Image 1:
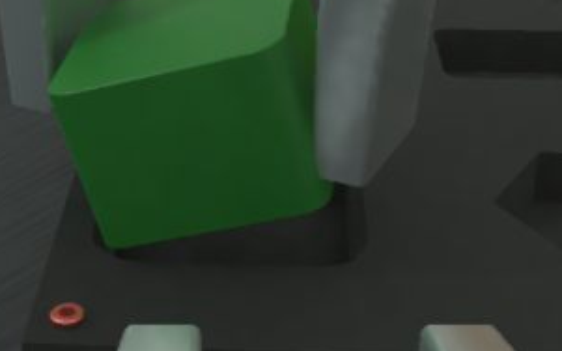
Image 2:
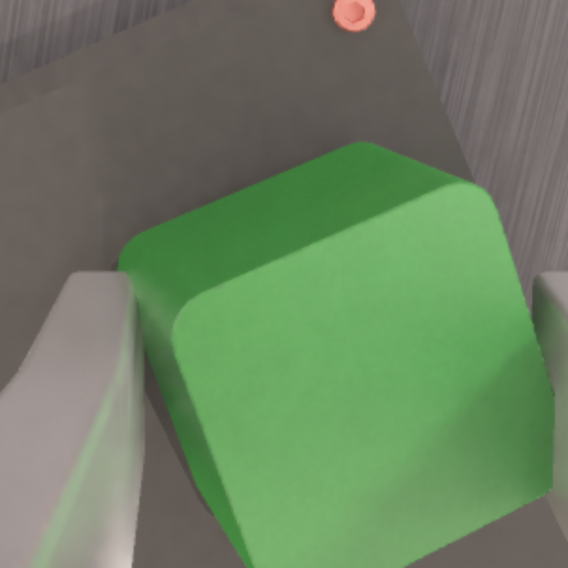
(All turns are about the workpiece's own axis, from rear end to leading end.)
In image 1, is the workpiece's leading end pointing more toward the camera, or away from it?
away
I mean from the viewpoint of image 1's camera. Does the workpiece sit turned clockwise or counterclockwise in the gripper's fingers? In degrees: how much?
counterclockwise, 20°
